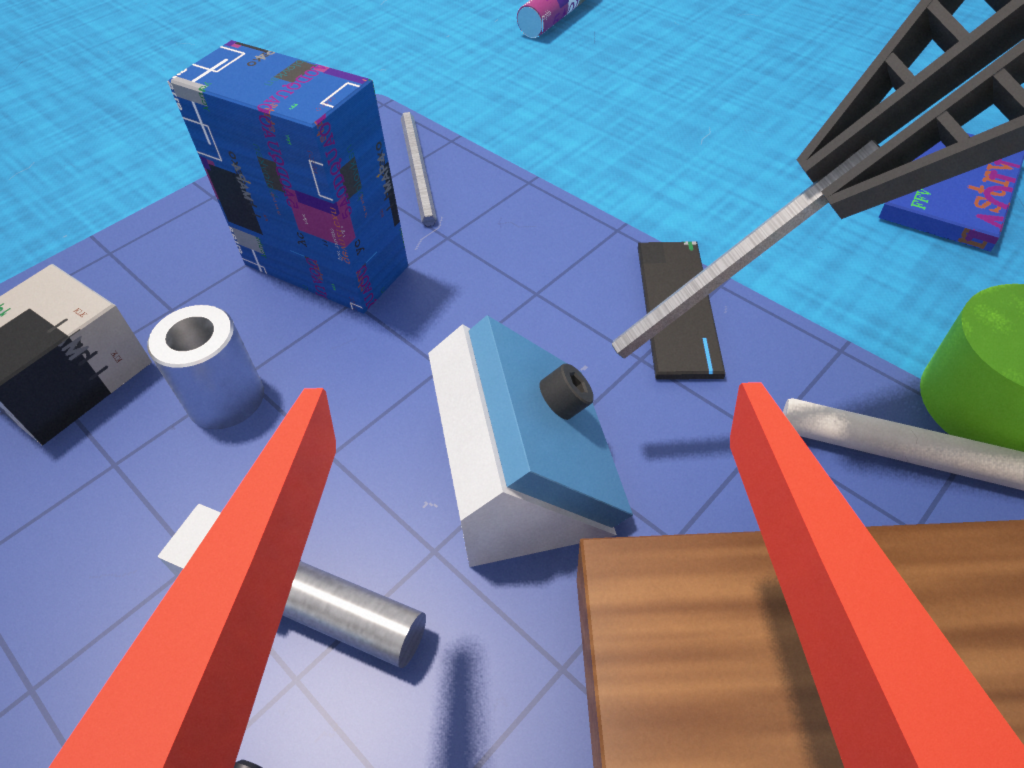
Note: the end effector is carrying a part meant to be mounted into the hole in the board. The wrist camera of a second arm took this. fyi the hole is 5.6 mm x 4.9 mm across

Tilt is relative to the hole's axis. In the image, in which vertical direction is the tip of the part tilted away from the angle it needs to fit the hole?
Down
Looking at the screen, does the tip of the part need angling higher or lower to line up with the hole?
Higher
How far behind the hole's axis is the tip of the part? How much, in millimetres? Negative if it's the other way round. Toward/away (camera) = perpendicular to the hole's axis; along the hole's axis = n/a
0.0
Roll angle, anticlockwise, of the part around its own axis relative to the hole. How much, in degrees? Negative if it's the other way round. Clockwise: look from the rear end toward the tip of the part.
20
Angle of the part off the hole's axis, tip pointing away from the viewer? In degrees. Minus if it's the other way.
-1
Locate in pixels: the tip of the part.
(617, 350)
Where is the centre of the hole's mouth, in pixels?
(578, 382)
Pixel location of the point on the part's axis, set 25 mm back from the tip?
(706, 281)
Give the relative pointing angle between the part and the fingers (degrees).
2
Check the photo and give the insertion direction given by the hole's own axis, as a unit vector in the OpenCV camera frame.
[-0.72, 0.55, 0.43]
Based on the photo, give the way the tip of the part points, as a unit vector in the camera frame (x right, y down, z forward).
[-0.71, 0.58, 0.41]
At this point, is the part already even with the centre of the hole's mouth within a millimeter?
no
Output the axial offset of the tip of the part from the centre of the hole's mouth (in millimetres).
12.5
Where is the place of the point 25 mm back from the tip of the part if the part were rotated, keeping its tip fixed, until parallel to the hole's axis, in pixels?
(708, 284)
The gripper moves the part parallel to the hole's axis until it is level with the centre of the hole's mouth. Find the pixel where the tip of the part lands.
(576, 380)
